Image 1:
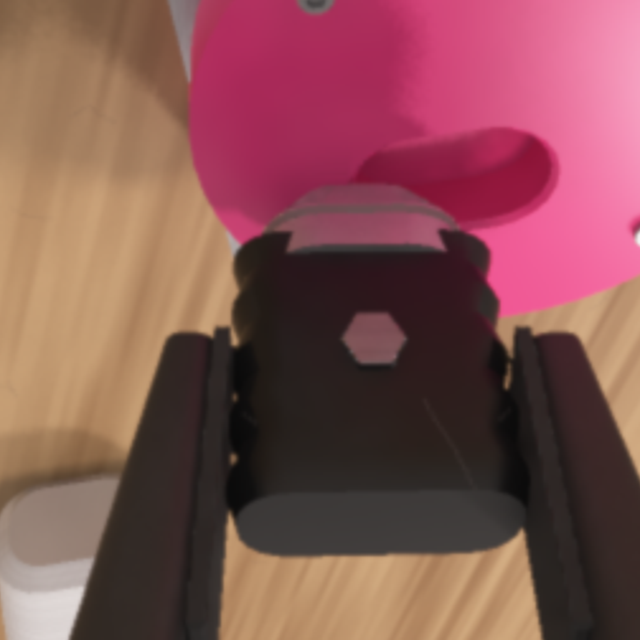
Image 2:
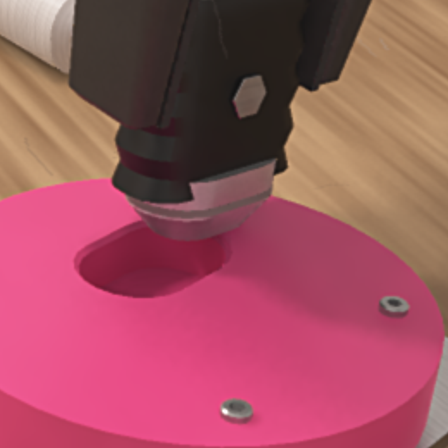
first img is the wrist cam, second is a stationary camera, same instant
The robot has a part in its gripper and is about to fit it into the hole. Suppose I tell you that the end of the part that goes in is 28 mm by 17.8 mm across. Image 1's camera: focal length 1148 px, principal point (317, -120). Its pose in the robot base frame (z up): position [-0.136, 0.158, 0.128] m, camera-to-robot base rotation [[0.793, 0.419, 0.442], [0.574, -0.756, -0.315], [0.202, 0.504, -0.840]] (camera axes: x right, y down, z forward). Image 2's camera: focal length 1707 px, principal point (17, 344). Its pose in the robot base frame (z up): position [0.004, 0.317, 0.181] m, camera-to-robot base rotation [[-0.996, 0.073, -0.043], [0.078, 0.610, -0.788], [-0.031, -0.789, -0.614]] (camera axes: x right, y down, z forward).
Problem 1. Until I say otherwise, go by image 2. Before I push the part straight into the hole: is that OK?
Not yet. Swing the part's rear end 4° toward the viewer, pivoting on its tip. Roll it 9° anticlockwise, as seen from its rear end. Move the part 6.3 mm to the left and 12.5 mm toward the viewer. Then slide it straight in.
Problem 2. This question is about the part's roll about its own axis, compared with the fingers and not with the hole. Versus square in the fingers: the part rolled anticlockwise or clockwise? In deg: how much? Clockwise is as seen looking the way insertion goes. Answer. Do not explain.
clockwise, 1°
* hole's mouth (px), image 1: (453, 184)
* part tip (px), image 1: (358, 211)
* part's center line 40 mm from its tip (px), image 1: (379, 498)
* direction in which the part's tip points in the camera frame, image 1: [-0.03, -0.57, 0.82]
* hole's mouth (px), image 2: (153, 256)
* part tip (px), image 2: (195, 222)
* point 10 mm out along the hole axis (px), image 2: (159, 202)
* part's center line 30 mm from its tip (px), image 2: (214, 55)
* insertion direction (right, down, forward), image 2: [-0.06, 0.84, 0.53]
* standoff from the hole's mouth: 0.7 mm
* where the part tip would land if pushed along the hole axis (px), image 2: (195, 226)
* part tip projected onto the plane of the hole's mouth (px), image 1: (357, 207)
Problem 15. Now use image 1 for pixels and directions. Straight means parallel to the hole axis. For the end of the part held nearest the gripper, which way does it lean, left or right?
left
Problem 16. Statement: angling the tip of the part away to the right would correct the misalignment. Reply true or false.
false
